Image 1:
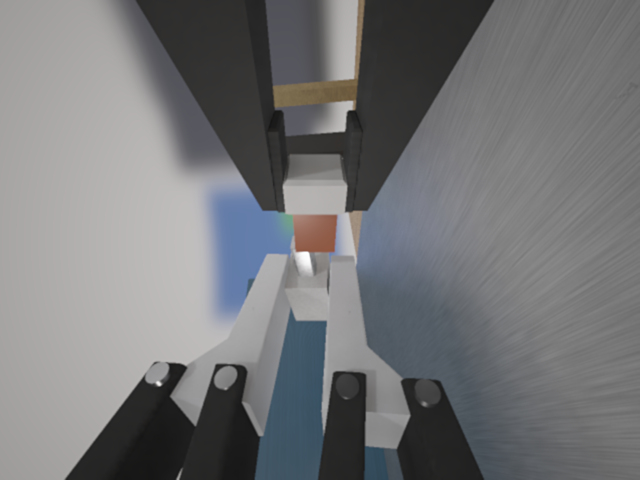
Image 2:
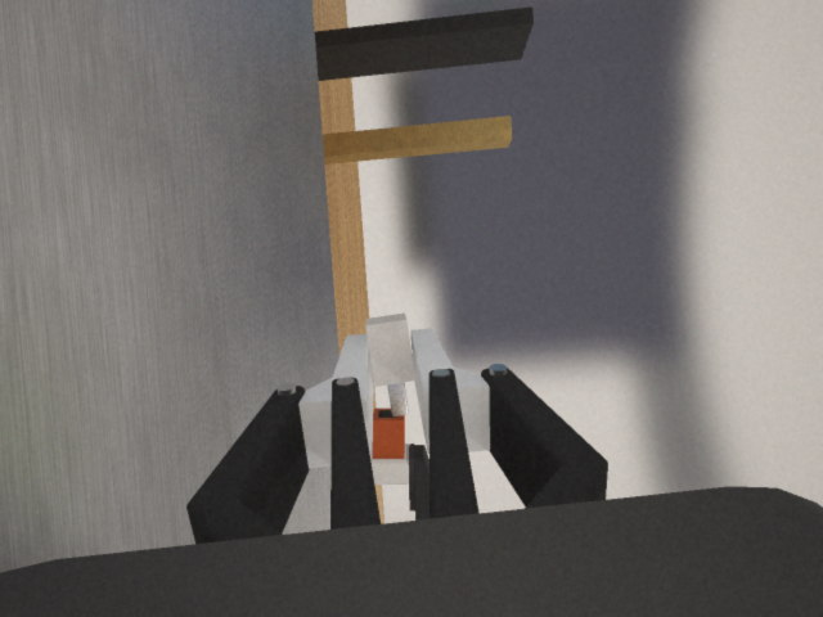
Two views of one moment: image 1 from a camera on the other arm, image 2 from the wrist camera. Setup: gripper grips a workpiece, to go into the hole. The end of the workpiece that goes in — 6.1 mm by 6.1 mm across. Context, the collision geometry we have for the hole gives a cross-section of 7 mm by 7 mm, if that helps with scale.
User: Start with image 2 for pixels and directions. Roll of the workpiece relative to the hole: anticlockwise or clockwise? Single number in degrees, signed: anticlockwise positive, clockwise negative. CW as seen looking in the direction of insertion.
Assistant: 4

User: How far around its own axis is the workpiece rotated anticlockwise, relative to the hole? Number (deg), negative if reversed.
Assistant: 4

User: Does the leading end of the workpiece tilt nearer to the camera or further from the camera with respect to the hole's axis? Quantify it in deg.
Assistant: Nearer, 1°

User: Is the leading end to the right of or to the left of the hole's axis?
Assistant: Right

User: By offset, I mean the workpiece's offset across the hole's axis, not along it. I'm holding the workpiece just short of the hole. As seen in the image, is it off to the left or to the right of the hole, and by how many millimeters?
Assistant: To the right, 4.3 mm

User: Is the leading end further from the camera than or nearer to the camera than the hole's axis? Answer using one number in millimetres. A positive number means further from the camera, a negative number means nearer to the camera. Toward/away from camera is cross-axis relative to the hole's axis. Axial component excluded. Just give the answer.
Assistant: -0.8

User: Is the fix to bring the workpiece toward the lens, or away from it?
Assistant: Away from the lens, 0.8 mm.

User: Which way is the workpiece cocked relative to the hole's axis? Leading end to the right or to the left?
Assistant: Right

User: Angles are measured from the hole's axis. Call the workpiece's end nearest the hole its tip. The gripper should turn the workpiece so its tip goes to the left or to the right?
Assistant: So the tip goes to the left.
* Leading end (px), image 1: [300, 241]
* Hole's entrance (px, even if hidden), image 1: [315, 239]
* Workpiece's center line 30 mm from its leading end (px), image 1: [314, 296]
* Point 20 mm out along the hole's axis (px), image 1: [315, 279]
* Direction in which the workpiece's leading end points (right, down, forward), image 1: [-0.13, -0.70, -0.70]
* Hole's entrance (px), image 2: [388, 413]
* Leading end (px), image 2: [400, 412]
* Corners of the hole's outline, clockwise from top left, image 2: [379, 410], [398, 410], [397, 417], [378, 417]
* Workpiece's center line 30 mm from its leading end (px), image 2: [388, 331]
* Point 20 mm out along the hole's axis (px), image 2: [387, 360]
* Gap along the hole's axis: 0.5 mm
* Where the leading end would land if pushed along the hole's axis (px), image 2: [400, 414]
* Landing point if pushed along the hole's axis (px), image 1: [300, 240]

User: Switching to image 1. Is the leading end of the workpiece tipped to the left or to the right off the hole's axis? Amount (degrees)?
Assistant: Left, 7°

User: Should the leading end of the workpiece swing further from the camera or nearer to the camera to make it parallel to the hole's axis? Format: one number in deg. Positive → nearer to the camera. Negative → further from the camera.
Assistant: 0

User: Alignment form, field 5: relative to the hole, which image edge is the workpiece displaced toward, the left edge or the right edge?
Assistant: Left edge
